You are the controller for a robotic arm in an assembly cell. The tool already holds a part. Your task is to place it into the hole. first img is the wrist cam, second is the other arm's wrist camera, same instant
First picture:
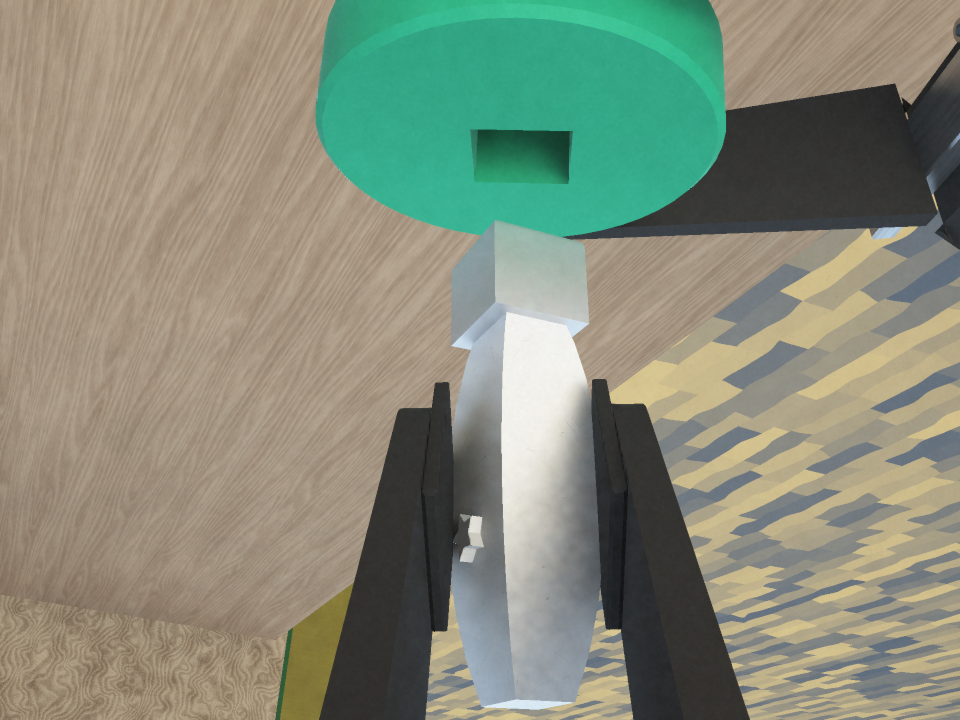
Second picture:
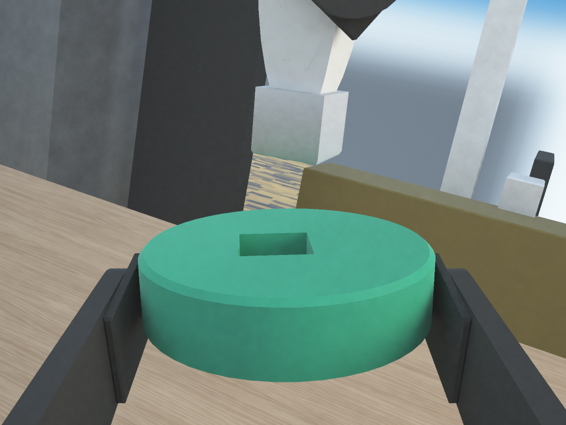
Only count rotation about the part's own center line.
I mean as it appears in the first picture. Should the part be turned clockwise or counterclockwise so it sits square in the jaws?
Counterclockwise
